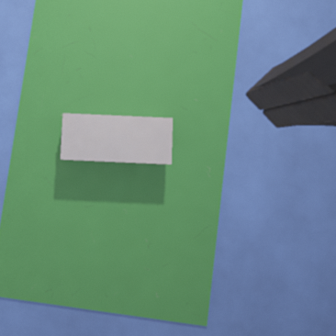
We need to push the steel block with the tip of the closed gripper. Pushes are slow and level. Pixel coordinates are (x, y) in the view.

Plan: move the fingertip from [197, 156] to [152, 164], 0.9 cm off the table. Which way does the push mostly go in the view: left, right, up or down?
left

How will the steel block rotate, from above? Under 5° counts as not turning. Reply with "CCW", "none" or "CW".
CW
